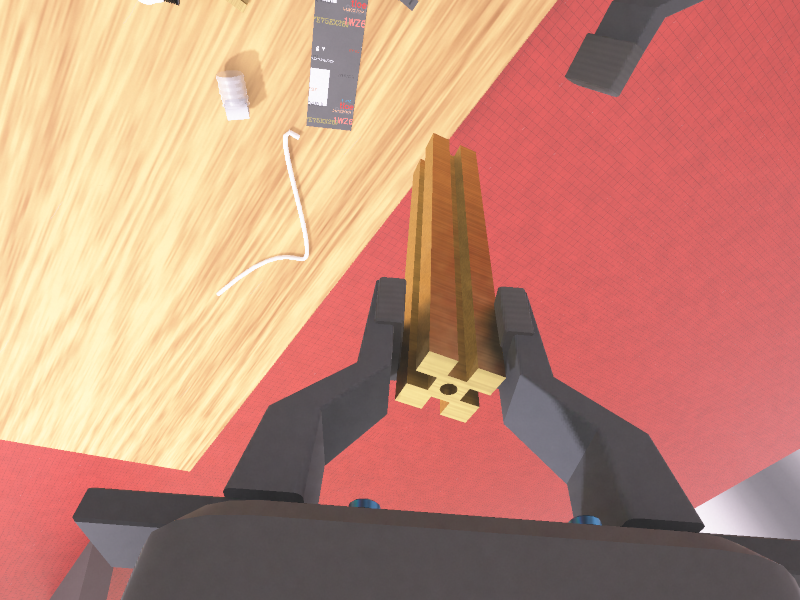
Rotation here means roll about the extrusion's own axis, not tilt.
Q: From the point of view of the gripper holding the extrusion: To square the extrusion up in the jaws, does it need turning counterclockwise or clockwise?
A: Counterclockwise
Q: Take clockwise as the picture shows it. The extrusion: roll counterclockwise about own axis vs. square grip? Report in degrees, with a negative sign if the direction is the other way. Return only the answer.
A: -20
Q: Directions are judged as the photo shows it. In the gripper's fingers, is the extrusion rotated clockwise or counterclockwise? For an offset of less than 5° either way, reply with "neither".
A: Clockwise
